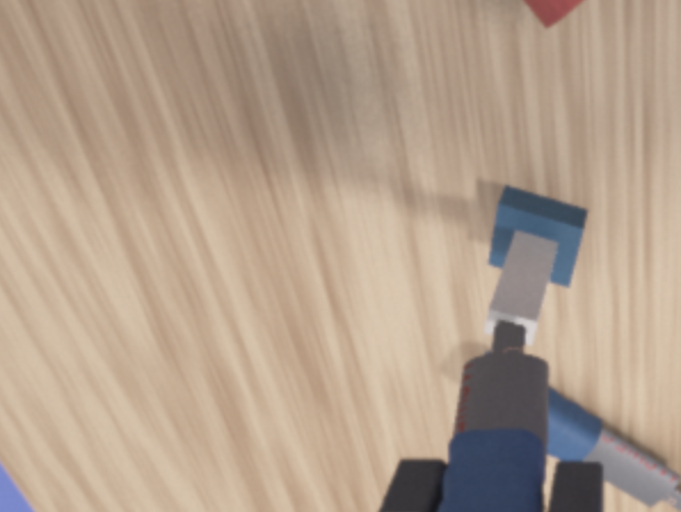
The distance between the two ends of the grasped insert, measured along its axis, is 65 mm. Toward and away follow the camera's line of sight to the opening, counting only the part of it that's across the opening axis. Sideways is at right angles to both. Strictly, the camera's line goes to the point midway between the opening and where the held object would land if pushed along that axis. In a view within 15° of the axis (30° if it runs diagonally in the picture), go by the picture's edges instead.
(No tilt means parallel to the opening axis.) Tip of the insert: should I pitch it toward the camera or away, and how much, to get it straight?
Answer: Toward, 5°

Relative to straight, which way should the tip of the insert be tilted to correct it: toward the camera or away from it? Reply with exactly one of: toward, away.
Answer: toward

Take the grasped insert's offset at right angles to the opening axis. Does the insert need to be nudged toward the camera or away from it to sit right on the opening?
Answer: Away from it

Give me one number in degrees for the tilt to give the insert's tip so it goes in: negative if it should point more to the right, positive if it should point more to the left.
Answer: -6°

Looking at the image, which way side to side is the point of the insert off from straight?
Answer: Left

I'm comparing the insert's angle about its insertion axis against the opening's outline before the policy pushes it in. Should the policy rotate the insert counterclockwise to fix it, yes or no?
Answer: No.
